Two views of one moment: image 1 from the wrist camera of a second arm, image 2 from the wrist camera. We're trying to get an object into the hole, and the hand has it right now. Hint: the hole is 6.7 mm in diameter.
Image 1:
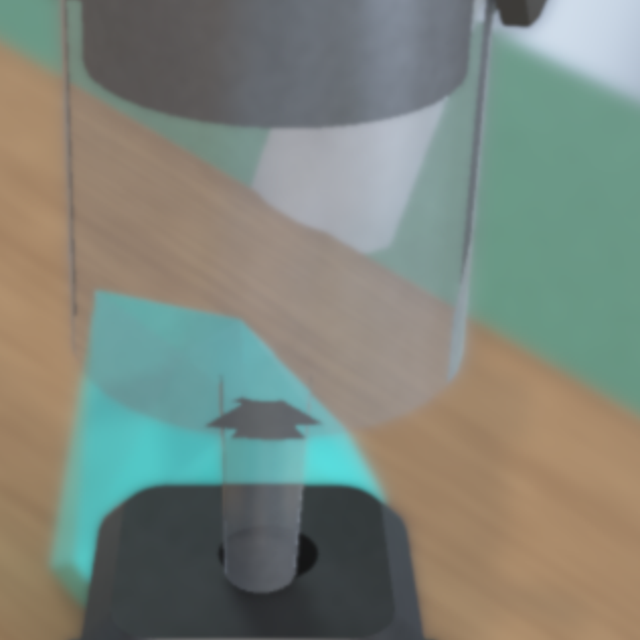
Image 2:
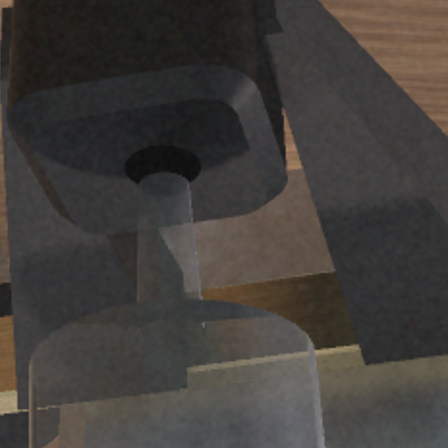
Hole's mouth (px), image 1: [268, 553]
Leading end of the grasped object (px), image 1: [259, 570]
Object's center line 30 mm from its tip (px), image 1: [272, 145]
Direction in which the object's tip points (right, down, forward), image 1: [-0.02, 0.89, 0.46]
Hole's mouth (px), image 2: [162, 167]
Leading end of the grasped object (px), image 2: [163, 186]
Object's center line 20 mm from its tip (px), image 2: [174, 390]
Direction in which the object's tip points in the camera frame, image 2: [-0.06, -0.87, 0.49]
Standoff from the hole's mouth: 0.3 mm
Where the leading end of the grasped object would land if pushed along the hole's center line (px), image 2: [163, 183]
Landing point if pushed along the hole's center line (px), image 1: [259, 573]
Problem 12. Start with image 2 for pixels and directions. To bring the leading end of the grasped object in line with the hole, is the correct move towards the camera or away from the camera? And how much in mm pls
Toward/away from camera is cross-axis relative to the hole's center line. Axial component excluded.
Towards, 2.5 mm
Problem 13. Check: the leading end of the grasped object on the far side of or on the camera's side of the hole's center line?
Far side
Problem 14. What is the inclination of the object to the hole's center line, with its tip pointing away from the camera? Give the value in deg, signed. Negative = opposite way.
-2
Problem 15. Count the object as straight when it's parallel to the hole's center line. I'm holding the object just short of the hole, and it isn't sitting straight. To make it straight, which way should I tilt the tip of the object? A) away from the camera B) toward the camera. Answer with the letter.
A
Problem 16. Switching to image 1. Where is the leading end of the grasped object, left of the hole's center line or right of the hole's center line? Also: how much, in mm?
Left, 0.6 mm
